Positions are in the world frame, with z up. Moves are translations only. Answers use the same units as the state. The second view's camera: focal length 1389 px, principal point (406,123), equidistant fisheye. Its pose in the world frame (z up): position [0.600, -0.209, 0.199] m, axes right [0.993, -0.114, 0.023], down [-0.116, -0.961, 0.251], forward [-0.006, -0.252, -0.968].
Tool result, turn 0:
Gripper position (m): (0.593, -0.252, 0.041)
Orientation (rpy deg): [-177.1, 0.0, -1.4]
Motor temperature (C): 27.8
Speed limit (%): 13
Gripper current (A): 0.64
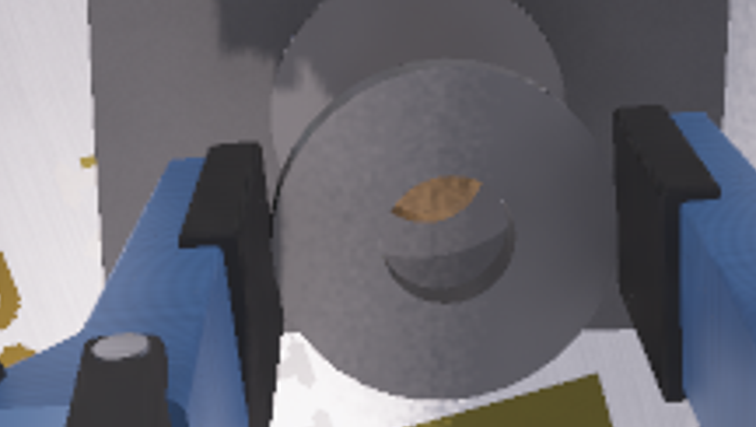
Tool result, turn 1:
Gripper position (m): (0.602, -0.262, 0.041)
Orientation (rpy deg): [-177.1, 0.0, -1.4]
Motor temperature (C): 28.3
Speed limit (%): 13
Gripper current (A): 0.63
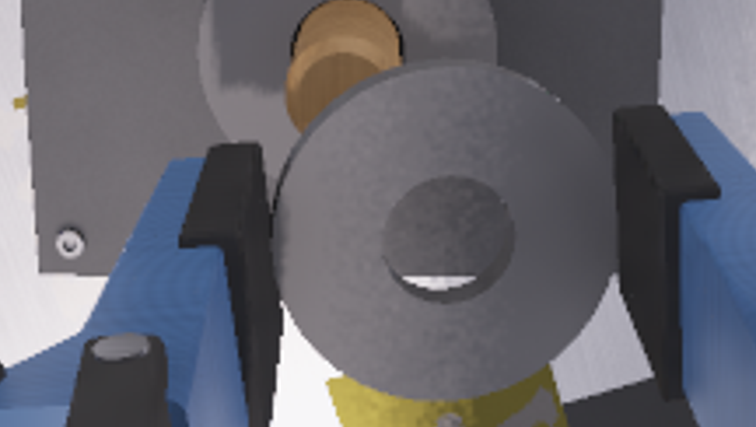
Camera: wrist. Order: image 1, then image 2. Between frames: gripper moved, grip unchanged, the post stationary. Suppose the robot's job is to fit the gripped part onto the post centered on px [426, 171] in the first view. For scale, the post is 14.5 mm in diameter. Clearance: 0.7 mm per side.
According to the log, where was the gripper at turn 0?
(0.593, -0.252, 0.041)
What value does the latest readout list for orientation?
[-177.1, 0.0, -1.4]
